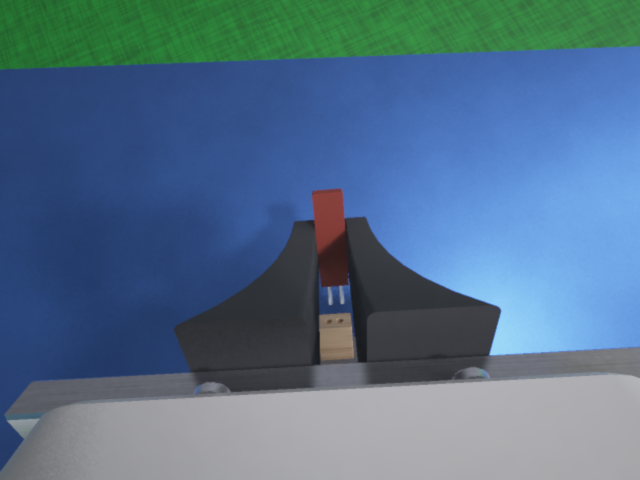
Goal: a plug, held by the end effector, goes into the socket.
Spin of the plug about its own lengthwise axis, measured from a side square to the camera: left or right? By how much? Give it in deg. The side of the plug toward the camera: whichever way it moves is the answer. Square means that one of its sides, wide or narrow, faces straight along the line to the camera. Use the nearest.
1° left
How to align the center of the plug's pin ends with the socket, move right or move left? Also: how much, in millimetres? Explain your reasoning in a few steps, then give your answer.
Leading end at x=336, y=303, socket at x=333, y=320
Gap along the axis ≈ 6.5 mm
Pushed straight in, it lands at x=337, y=320
Its miss has a component of 4.1 px right
Scale that way ≈ 3.23 px/mm
Offset = 4.1 / 3.23 = 1.3 mm
So: 1.3 mm left
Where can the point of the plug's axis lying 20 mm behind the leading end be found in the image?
x=331, y=242
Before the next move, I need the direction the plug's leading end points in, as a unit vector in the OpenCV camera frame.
[0.08, 0.92, 0.38]
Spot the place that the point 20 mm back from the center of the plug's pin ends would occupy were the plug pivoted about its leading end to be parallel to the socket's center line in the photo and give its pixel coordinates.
x=331, y=242
